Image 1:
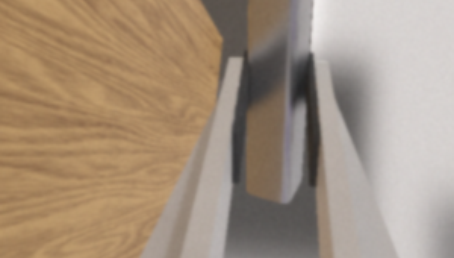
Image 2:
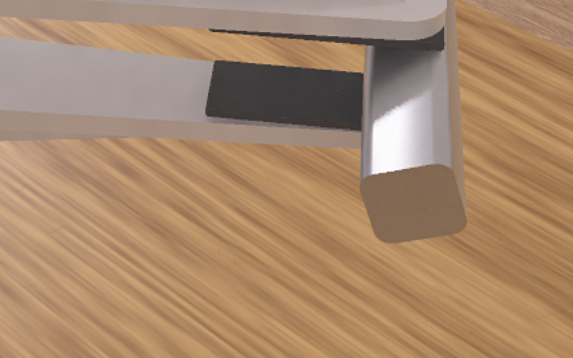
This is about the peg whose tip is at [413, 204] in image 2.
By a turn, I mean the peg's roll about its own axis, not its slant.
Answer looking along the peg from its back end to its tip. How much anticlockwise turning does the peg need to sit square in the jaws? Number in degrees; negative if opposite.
20

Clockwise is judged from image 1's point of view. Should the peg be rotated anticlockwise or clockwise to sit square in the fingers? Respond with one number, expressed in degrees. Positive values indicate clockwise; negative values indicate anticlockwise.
-20

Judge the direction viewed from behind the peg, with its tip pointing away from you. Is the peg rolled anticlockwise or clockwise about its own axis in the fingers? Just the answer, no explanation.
Clockwise

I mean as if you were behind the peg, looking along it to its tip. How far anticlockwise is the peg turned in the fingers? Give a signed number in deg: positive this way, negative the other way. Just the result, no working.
-20
